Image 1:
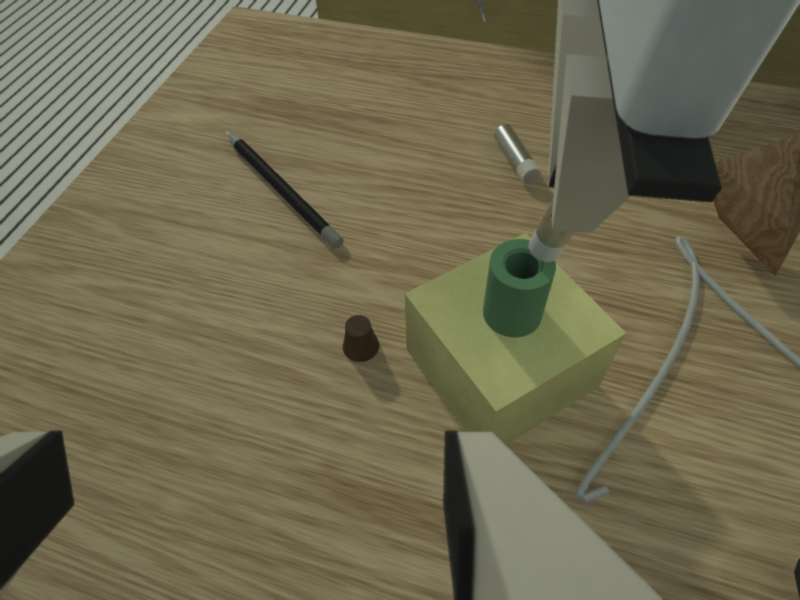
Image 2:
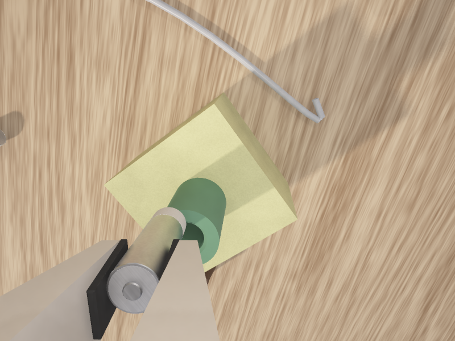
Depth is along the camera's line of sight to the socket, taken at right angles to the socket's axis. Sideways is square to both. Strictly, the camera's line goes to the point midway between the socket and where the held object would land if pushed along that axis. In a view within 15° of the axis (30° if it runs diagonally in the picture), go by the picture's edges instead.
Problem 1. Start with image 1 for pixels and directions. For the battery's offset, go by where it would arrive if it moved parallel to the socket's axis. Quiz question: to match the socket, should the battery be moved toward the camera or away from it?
Toward it
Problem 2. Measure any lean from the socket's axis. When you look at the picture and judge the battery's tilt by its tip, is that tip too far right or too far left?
The tip is too far left.
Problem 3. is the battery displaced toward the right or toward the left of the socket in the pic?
toward the right
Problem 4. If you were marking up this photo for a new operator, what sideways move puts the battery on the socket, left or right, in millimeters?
Left, 7 mm
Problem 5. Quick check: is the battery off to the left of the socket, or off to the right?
It's off to the right.
